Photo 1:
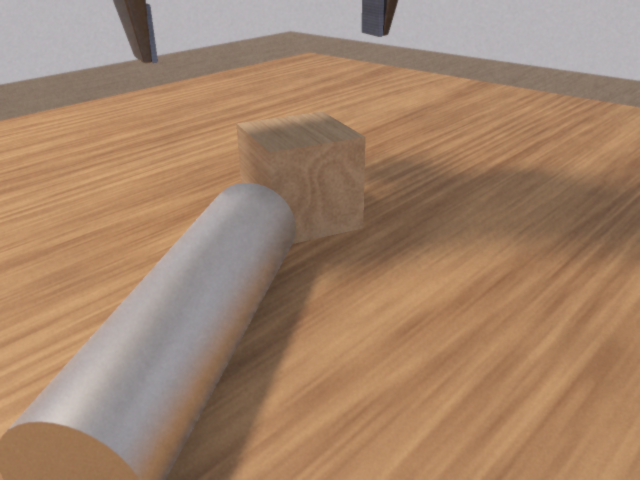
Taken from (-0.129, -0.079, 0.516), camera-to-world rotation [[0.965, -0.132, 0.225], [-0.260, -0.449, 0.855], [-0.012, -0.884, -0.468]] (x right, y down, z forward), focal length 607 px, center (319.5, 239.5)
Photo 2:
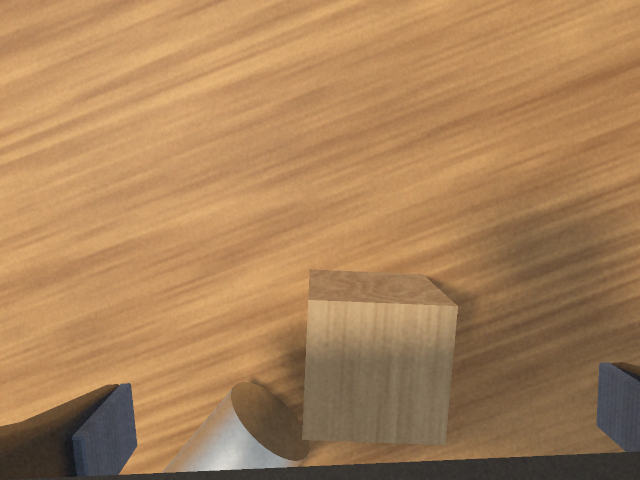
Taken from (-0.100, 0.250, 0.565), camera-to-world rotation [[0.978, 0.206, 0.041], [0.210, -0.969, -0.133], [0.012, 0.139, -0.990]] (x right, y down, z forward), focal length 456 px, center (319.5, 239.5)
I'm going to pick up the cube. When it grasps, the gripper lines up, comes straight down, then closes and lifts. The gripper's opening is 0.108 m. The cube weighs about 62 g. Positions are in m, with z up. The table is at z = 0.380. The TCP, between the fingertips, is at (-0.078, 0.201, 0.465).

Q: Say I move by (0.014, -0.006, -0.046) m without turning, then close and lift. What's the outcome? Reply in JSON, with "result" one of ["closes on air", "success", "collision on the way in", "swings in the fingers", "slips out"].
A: {"result": "success"}

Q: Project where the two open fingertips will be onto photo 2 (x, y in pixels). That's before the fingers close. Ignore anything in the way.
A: (226, 367) and (545, 353)

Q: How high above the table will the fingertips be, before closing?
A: 0.038 m
